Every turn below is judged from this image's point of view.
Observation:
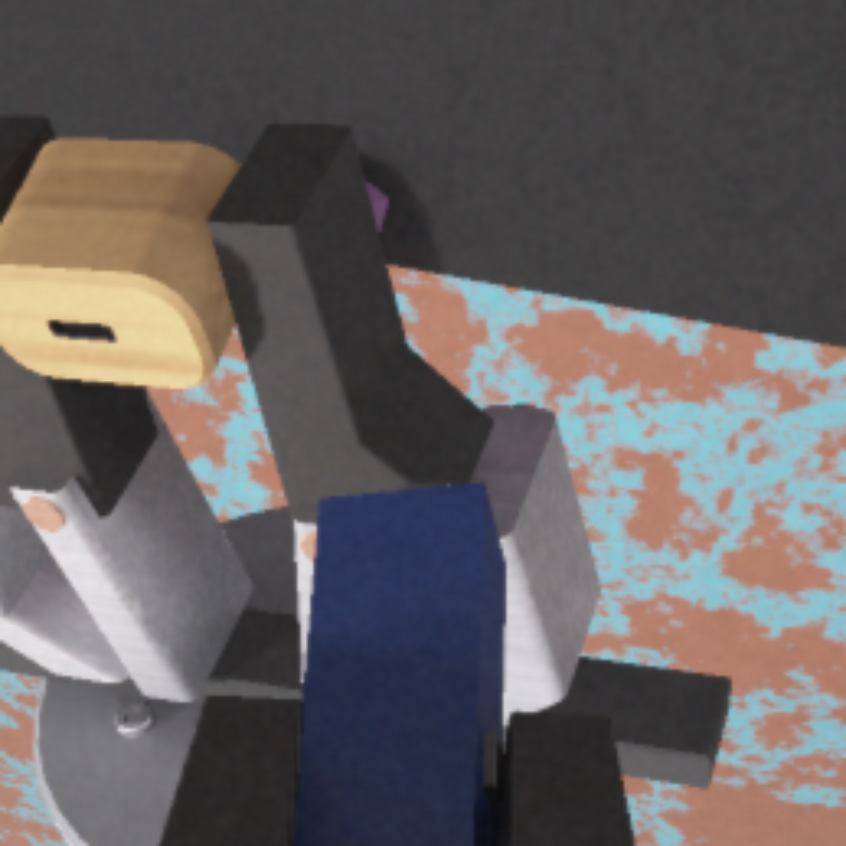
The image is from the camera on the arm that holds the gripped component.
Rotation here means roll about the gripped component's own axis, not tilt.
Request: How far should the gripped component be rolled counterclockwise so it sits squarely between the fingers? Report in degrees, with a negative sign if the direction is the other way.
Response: -13.7
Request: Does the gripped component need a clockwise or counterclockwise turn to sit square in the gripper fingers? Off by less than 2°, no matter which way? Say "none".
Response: clockwise
